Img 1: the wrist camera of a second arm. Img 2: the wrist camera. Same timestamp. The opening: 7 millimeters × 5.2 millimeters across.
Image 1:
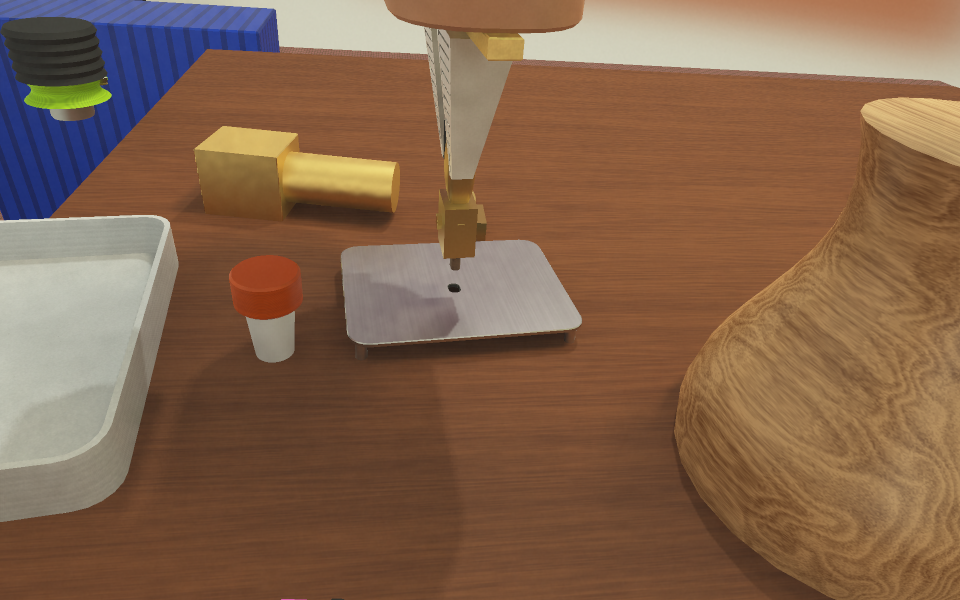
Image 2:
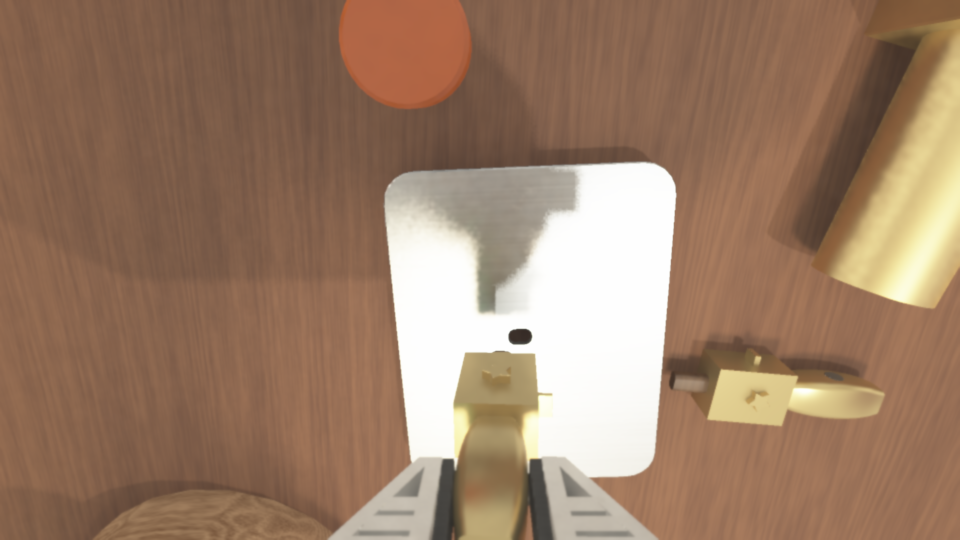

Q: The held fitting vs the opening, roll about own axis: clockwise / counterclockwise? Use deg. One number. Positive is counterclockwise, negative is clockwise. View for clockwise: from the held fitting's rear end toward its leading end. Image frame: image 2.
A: -2

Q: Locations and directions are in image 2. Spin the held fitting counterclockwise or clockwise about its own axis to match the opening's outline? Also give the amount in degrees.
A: Counterclockwise, 2 degrees

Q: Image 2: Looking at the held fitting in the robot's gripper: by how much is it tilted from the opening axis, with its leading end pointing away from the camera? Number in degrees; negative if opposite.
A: 2

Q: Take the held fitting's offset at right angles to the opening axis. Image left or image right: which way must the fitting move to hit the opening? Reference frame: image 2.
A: Image right

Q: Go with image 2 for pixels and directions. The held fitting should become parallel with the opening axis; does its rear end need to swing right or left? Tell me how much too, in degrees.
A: Right, 3 degrees

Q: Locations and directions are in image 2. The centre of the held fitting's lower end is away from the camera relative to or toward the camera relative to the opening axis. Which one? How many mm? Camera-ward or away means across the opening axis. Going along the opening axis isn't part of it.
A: Toward, 2.1 mm

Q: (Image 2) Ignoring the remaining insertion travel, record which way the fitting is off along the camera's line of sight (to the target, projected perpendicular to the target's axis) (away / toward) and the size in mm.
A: Toward, 2.1 mm
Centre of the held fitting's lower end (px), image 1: [454, 266]
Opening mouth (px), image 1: [454, 288]
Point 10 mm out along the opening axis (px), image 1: [455, 270]
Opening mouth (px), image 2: [520, 336]
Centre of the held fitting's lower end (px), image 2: [501, 356]
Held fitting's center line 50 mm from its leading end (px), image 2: [492, 483]
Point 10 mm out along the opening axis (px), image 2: [522, 352]
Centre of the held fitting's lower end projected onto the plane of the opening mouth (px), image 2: [500, 332]
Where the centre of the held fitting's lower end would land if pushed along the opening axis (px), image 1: [452, 295]
